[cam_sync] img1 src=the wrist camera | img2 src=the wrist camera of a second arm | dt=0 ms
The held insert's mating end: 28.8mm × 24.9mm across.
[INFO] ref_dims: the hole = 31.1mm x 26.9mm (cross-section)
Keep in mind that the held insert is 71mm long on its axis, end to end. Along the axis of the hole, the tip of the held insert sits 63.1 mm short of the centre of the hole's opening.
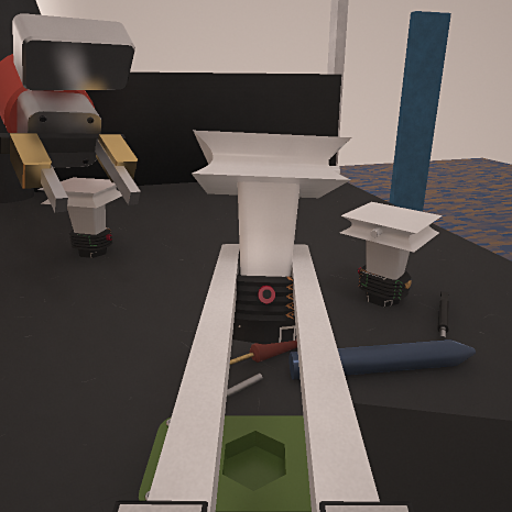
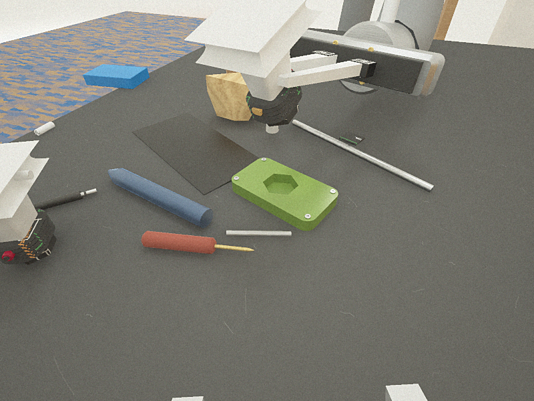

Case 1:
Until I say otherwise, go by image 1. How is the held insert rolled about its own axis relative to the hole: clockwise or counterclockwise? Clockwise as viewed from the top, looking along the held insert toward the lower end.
Counterclockwise

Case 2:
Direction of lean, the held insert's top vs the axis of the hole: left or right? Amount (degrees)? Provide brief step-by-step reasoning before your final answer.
Lower end at [262, 335]
50 mm back along its center line: [266, 206]
If it were straight, that would be at [262, 211]
The difference has a component of 4.6 px right
At about 2.74 px/mm, that's 4.6 / 2.74 = 1.7 mm
Its top leans asin(1.7 / 50) = 2° that way, so its lower end points left
Answer: 2 degrees right

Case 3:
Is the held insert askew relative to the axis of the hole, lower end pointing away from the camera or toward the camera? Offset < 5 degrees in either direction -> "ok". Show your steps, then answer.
If it were straight, the held insert would be seen about 56° from end-on
It's seen about 77° from end-on
Its top leans 77 - 56 = 21° away from the camera, so its lower end points toward the camera
Answer: Toward

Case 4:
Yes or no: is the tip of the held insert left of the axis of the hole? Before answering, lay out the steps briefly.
Lower end at [262, 335], hole at [254, 458]
Gap along the axis ≈ 63.1 mm
Pushed straight in, it lands at [261, 458]
Its miss has a component of 7.1 px right
Scale that way ≈ 2.29 px/mm
Offset = 7.1 / 2.29 = 3.1 mm
Answer: No

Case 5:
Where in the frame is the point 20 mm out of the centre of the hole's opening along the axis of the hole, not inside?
[254, 422]

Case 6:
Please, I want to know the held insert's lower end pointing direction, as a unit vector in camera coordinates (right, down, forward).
[-0.03, 1.00, -0.01]

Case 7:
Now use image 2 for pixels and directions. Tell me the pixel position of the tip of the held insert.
[279, 113]

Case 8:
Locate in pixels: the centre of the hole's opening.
[280, 183]

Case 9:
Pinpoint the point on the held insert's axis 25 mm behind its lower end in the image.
[271, 84]

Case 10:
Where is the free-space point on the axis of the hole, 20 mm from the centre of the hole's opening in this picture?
[281, 164]

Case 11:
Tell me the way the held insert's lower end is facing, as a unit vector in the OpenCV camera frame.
[0.25, 0.52, 0.82]

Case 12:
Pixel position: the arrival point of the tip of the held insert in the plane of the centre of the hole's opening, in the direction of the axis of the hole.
[277, 182]

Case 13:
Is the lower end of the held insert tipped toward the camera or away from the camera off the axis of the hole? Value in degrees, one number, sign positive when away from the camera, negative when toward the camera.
17

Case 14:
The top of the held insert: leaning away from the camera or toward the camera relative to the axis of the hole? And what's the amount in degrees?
17 degrees toward

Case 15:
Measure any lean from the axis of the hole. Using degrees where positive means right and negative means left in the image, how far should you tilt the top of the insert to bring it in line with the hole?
14°
